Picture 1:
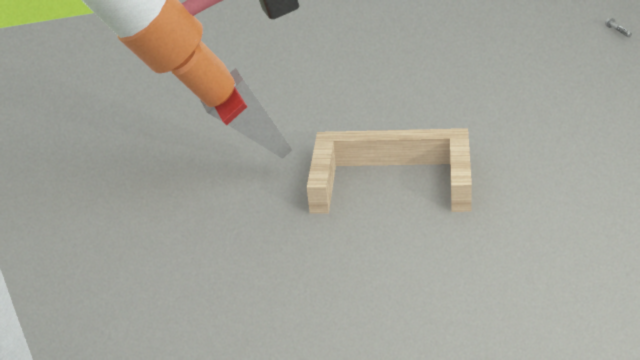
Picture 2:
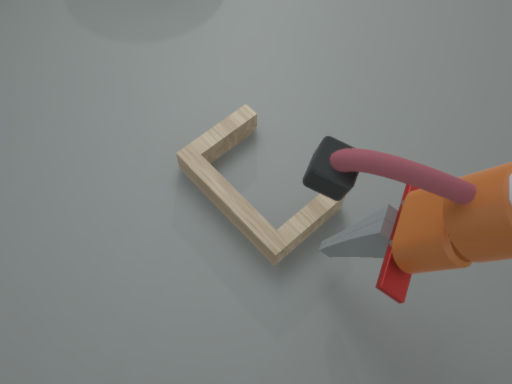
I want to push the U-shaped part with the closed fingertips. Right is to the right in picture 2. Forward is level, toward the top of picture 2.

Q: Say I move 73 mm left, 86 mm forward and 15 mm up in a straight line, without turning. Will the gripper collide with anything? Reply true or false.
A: false
